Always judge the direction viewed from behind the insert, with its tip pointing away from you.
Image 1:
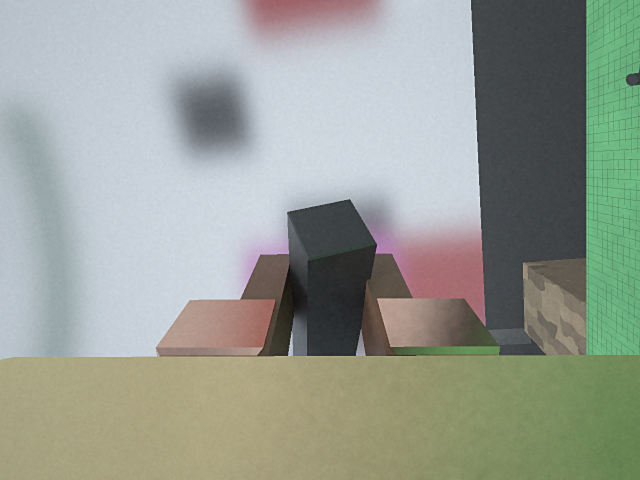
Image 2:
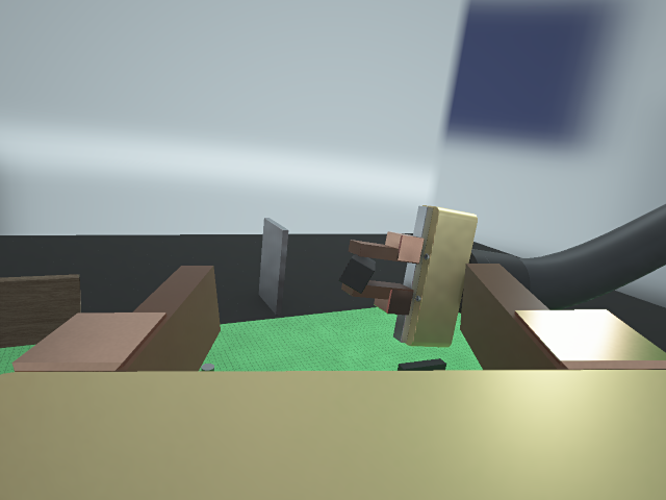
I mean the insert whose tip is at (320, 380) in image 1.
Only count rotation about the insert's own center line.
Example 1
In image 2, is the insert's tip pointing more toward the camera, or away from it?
toward
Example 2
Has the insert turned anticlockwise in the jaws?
yes
